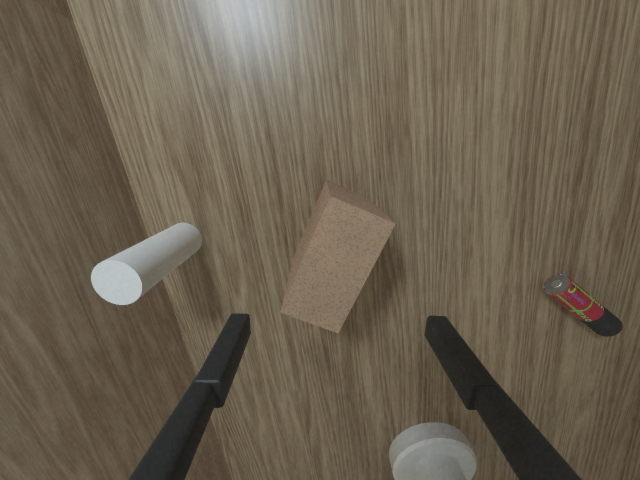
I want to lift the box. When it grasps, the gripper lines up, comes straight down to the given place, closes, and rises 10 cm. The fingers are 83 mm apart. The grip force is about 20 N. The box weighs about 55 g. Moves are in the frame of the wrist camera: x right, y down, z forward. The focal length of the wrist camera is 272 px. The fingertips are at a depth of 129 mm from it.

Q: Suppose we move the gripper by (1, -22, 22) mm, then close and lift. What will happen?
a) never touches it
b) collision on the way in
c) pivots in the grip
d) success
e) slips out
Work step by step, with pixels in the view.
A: Open fingertips: (263, 272) and (412, 273)
Their height above the table: 81 mm
Way in: clear.
The fingers overlap it by 3 mm from their tips.
Width at the pads: 43 mm
Once gripped, the pads press on it about 15° from head-on.
Weight: about 55 g
Center of mass: (331, 245), 3 mm horizontally from the middle of where it's gripped
The pads can hold that.
Answer: d
